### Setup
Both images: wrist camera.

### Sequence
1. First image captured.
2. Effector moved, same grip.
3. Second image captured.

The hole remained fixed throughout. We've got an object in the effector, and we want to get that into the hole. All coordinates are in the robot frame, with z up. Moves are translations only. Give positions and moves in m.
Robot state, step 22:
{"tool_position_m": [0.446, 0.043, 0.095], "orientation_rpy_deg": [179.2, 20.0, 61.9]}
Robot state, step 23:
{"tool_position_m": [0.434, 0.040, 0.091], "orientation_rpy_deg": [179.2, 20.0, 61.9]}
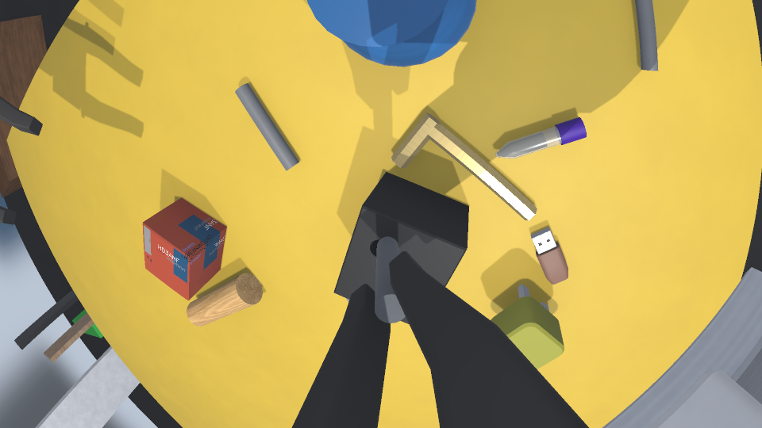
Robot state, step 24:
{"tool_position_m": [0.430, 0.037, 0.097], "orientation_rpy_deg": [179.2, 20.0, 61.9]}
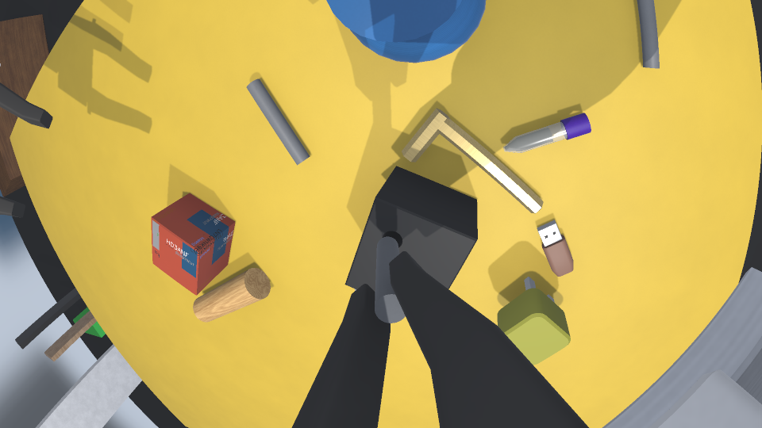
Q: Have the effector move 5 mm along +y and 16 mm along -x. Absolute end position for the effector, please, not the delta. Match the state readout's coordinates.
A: [0.414, 0.042, 0.097]
